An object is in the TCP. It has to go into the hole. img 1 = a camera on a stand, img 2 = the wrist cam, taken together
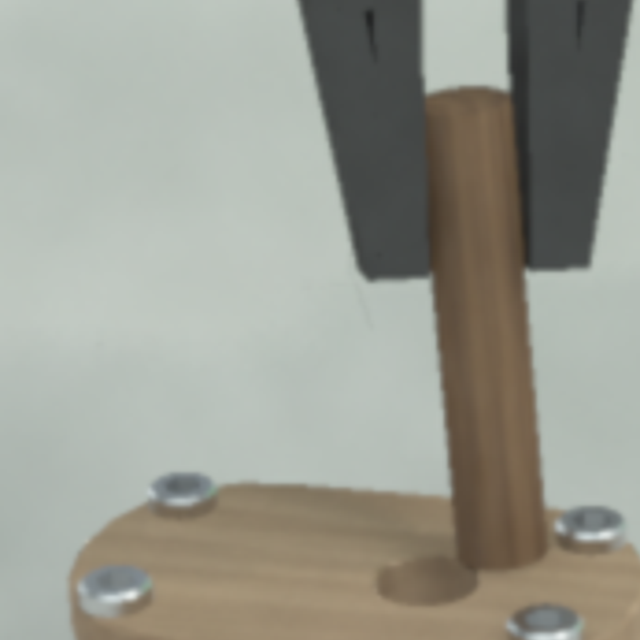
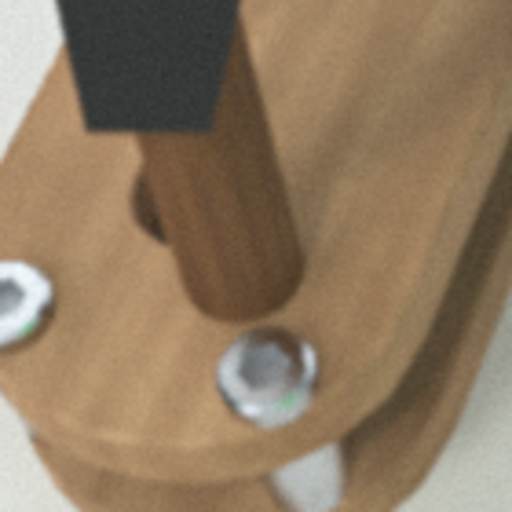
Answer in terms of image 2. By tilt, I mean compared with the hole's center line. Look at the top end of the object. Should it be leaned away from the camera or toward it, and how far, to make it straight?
Toward the camera, 2 degrees
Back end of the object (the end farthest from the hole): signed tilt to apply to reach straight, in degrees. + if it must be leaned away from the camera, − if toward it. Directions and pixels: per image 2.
-2°
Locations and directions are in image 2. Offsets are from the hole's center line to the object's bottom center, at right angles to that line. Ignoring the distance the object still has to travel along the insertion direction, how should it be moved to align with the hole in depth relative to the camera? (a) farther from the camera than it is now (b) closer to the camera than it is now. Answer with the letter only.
a
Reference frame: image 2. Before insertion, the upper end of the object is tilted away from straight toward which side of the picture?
Right
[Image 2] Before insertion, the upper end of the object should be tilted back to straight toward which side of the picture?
Left
